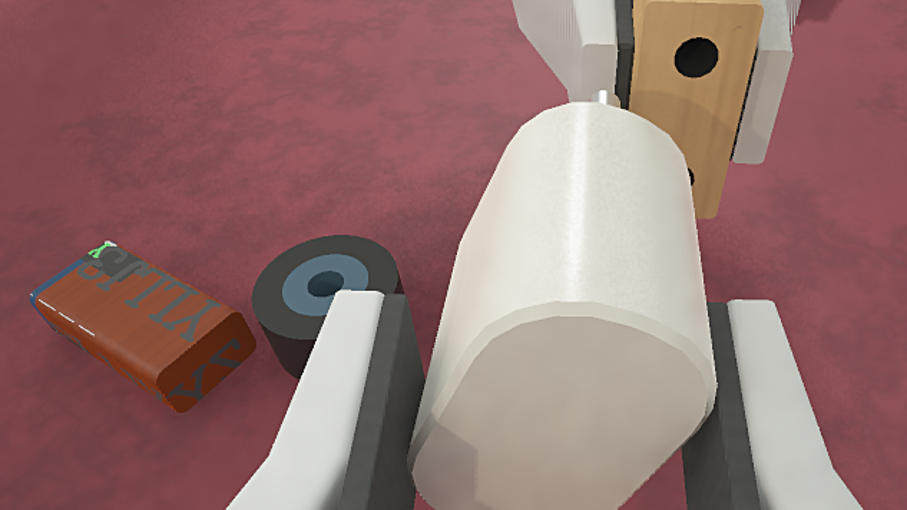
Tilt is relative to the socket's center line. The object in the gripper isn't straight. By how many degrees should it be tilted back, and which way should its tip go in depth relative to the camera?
5.4°, tip toward the camera
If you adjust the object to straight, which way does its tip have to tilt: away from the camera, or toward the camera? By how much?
Toward the camera, 5.4 degrees
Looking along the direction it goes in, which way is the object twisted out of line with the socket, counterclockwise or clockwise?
It's twisted 24.0° clockwise out of line.
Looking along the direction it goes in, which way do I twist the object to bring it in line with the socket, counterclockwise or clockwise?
Twist it 24.0° counterclockwise.
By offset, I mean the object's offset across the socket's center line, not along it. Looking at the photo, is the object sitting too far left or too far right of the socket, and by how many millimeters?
Too far left, 15.5 mm
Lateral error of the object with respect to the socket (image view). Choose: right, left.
Left
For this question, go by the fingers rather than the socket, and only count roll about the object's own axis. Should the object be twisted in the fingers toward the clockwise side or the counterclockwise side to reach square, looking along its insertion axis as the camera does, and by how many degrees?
the counterclockwise side, 24.2 degrees
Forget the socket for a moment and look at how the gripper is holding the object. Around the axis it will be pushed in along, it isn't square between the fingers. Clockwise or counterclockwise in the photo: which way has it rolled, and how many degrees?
clockwise, 24.2 degrees
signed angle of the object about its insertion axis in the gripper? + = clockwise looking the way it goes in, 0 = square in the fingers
+24.2°
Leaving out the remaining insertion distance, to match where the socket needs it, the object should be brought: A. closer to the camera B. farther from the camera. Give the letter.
A
